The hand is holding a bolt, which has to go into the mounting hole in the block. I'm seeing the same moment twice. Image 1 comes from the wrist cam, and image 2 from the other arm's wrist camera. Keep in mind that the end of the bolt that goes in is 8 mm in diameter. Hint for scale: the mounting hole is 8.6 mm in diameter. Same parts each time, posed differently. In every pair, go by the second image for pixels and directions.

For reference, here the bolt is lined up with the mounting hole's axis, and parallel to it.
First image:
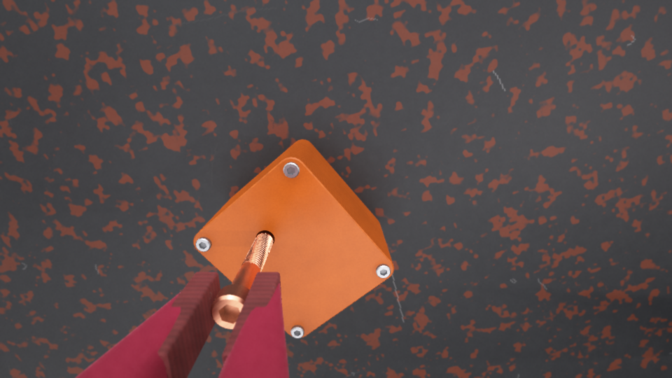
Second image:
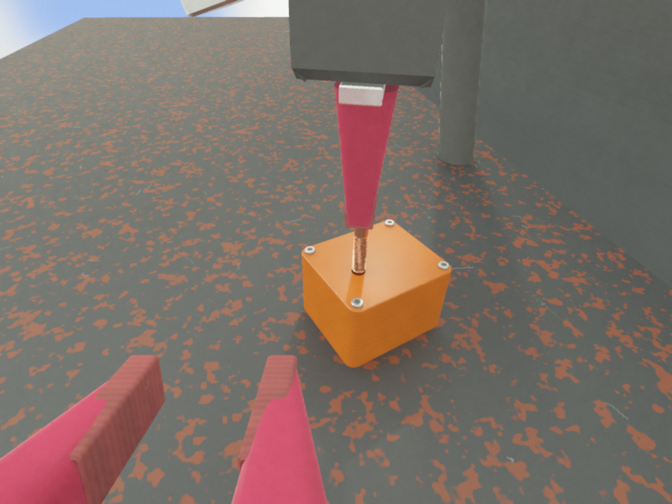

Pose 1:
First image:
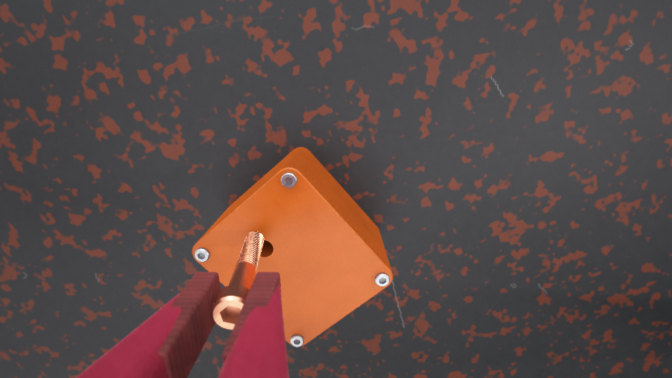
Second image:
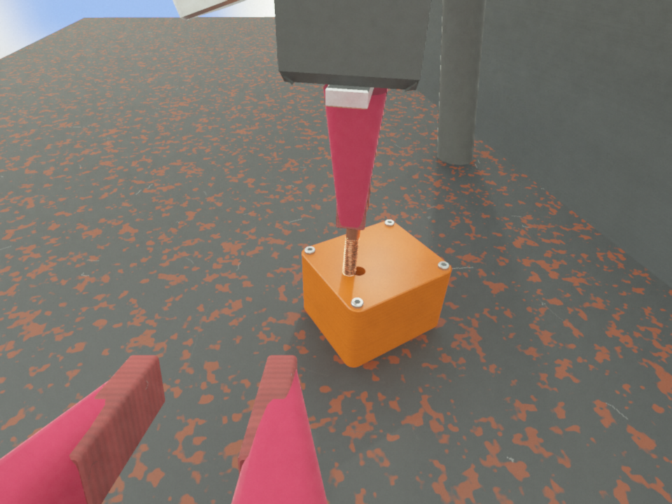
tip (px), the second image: (348, 272)
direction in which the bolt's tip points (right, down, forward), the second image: [-0.07, 0.84, 0.54]

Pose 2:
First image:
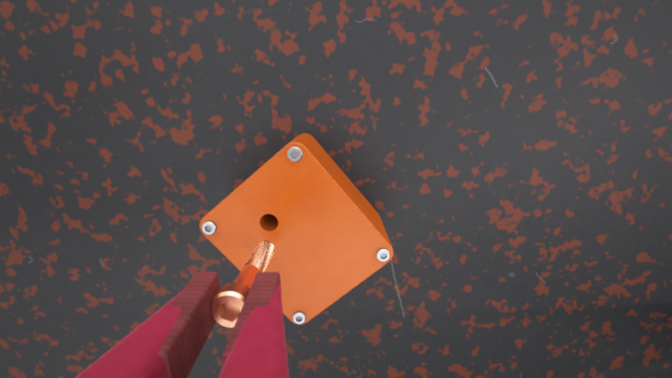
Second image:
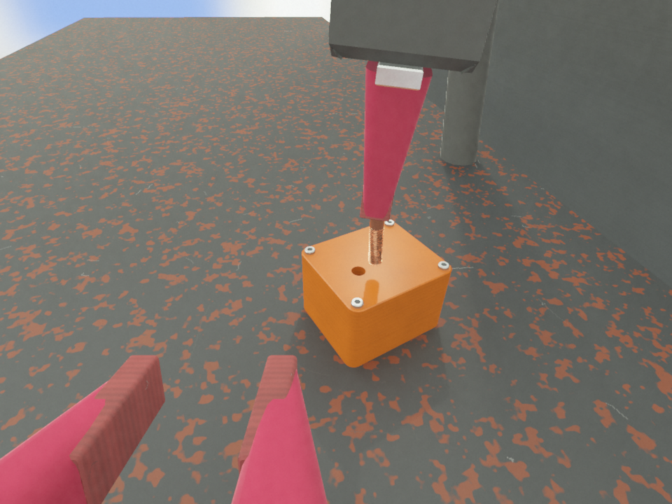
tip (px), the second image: (374, 261)
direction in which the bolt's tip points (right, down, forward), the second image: [0.02, 0.79, 0.62]

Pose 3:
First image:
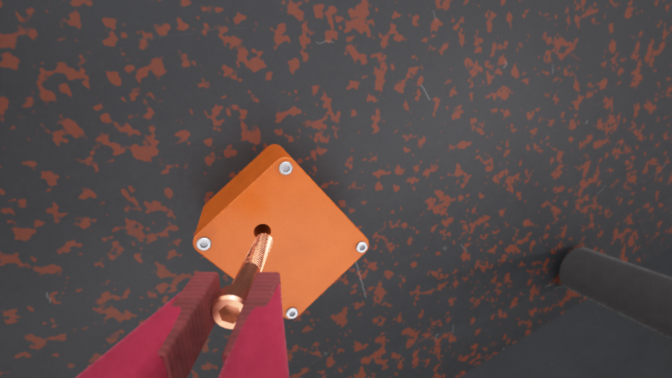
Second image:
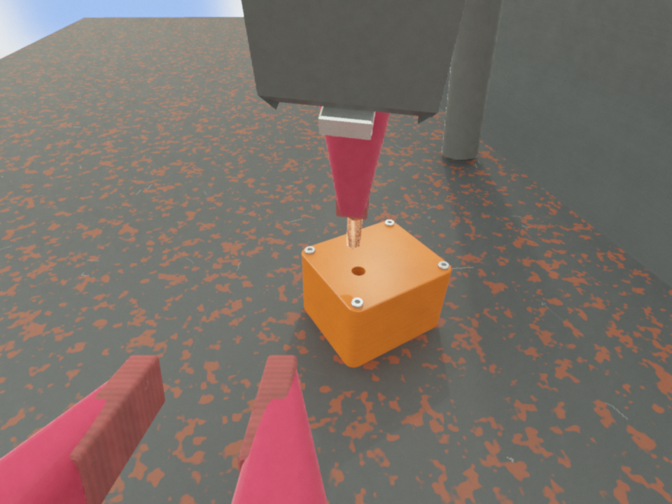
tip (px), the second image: (353, 243)
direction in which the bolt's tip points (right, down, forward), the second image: [-0.01, 0.58, 0.81]

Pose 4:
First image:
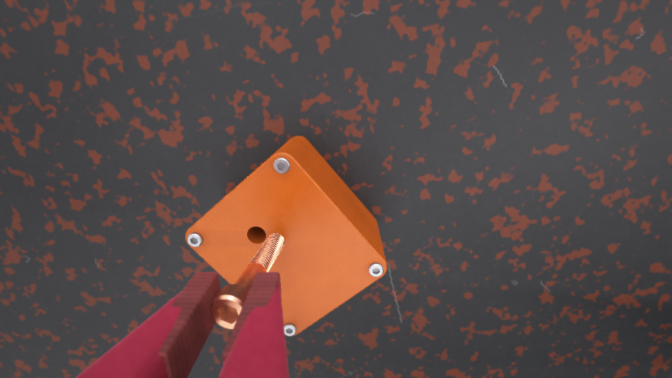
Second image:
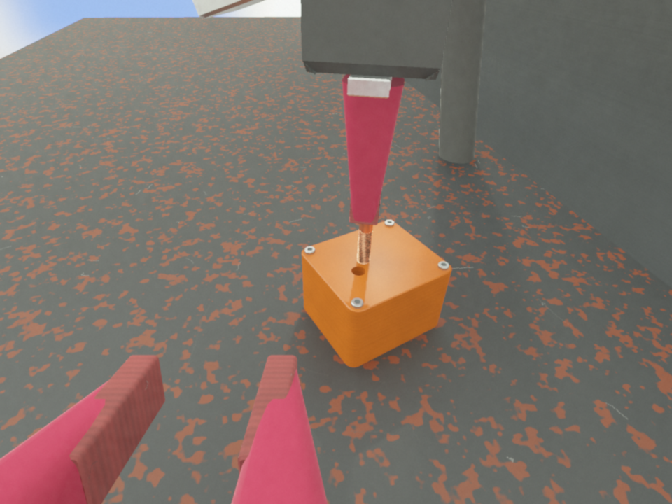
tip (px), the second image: (363, 260)
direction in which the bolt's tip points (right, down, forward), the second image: [-0.01, 0.73, 0.68]
